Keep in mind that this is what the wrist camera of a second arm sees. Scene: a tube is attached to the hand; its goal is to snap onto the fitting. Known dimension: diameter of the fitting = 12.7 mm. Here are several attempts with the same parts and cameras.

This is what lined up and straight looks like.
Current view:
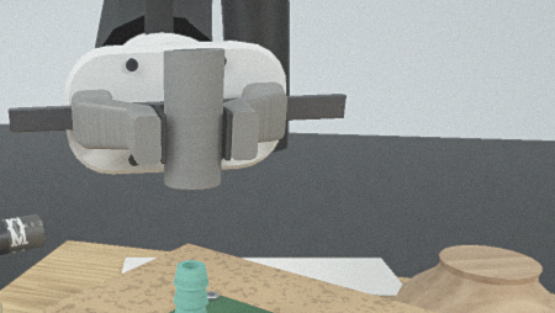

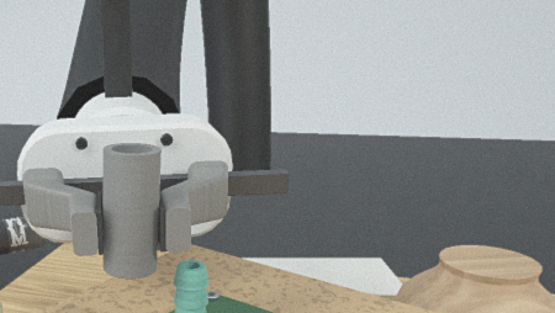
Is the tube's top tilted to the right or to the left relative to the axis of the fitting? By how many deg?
3° right

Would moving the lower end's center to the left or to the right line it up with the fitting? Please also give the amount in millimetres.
21.5 mm right

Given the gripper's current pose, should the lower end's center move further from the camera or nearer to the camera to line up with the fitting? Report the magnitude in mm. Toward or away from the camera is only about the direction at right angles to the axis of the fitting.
5.3 mm further

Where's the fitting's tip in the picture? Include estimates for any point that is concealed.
(191, 265)

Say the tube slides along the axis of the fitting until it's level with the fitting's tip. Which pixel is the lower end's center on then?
(129, 272)

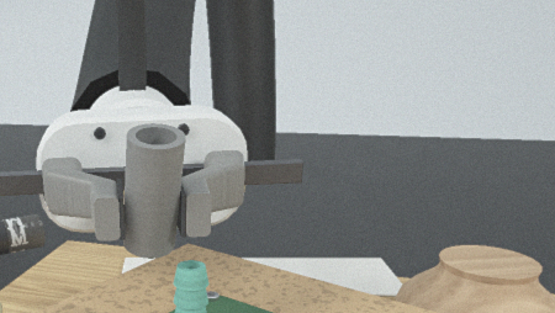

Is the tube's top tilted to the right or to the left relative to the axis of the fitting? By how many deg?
5° right

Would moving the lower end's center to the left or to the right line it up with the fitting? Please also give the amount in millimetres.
15.0 mm right

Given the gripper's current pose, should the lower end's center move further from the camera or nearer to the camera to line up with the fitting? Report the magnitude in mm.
4.4 mm nearer

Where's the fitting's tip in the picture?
(191, 265)

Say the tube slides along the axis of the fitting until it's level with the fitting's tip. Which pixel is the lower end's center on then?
(149, 260)

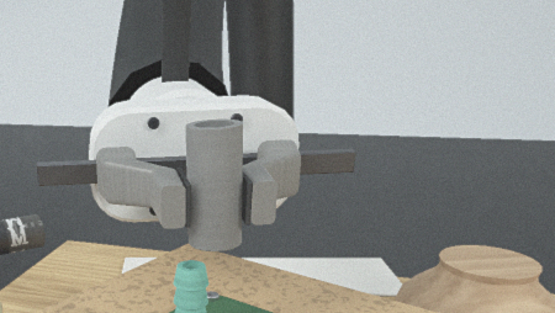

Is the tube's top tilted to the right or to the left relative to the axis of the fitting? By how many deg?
2° left

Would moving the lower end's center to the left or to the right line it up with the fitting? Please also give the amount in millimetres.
8.1 mm left

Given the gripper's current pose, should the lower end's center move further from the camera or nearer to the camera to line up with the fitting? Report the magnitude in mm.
5.9 mm nearer

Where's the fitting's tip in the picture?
(191, 265)

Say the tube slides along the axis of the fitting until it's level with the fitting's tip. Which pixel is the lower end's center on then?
(214, 259)

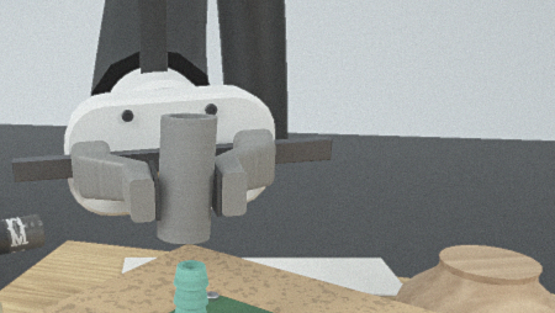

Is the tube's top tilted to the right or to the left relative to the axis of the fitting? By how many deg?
2° right

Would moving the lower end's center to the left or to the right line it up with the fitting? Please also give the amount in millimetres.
2.9 mm right

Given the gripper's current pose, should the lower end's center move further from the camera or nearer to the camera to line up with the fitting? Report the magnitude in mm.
4.3 mm nearer

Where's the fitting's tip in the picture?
(191, 265)

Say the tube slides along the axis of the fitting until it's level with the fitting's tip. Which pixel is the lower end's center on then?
(183, 260)
